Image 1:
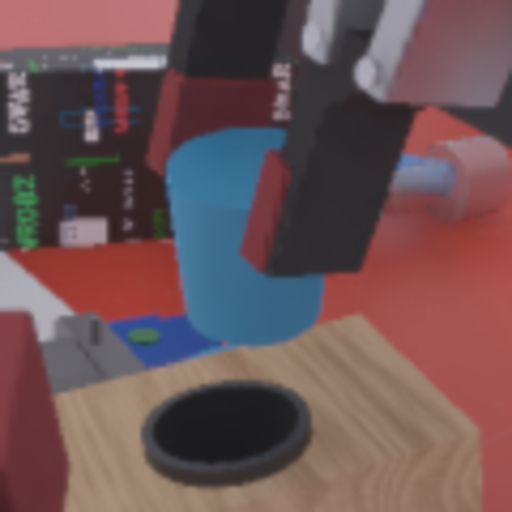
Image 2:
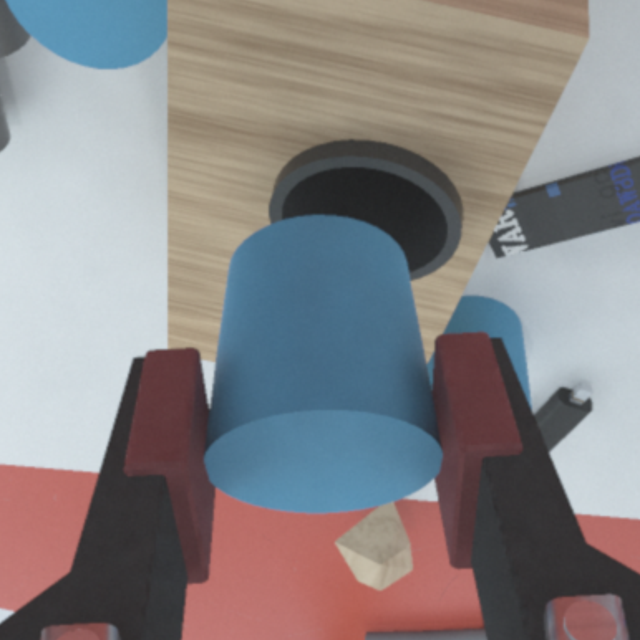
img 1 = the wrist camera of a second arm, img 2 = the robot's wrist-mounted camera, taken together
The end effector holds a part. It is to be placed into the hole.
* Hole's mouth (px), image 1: (225, 422)
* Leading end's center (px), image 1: (253, 305)
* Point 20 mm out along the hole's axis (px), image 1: (211, 334)
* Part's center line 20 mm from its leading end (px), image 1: (251, 219)
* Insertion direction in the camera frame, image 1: [0.10, 0.92, 0.37]
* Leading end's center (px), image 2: (317, 274)
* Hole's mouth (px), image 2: (363, 226)
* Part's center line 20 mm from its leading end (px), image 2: (321, 388)
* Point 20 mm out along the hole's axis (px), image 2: (347, 318)
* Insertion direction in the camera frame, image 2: [0.16, -0.79, 0.59]
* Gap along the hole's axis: 20.6 mm
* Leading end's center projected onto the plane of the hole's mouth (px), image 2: (338, 177)
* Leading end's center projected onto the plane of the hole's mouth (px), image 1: (265, 394)
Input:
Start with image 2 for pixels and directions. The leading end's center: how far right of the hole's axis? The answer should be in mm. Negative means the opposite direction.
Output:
-5.9
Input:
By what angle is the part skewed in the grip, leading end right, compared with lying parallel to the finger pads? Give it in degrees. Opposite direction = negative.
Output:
+1
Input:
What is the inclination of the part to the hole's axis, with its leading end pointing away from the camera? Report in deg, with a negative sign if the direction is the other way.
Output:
+1
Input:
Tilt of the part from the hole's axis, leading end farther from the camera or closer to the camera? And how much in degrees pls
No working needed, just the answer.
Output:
1 degree farther
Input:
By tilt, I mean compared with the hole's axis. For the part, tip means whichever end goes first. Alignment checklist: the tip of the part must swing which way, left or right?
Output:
right
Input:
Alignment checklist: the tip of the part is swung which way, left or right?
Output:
left
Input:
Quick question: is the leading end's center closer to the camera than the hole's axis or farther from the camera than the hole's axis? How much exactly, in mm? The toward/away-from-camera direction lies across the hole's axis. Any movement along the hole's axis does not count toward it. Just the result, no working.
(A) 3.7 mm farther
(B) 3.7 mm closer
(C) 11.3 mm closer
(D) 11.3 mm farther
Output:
C
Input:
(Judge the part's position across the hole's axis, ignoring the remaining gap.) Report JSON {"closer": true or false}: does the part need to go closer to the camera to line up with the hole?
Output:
{"closer": false}
